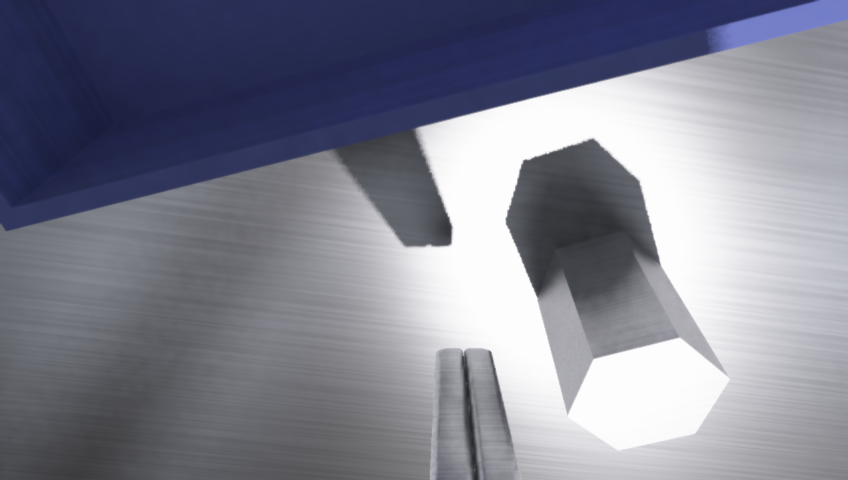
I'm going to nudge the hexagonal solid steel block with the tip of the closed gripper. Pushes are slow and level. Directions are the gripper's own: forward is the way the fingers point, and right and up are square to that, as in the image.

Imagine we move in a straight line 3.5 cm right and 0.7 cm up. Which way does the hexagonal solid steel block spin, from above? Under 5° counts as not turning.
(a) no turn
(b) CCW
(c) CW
c
